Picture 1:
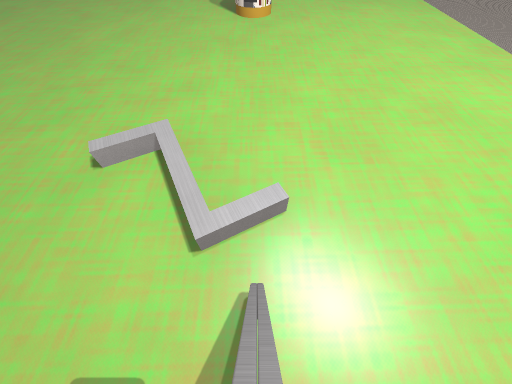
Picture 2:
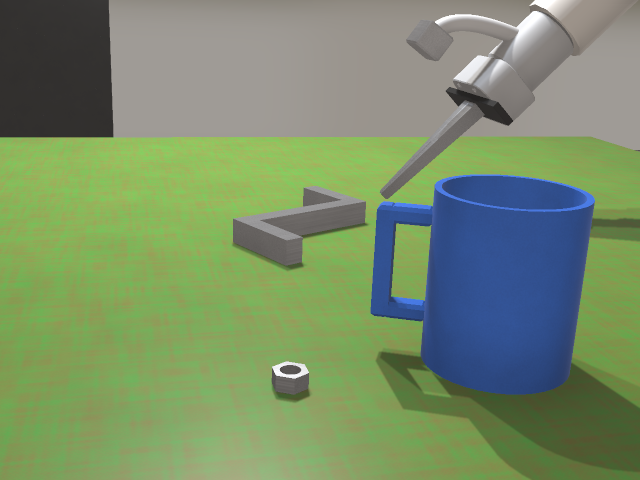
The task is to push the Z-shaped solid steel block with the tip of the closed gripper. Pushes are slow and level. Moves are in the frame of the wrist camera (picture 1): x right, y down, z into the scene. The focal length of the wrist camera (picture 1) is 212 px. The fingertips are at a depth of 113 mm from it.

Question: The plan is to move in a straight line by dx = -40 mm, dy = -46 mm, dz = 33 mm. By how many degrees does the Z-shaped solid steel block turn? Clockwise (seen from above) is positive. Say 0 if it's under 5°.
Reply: 0
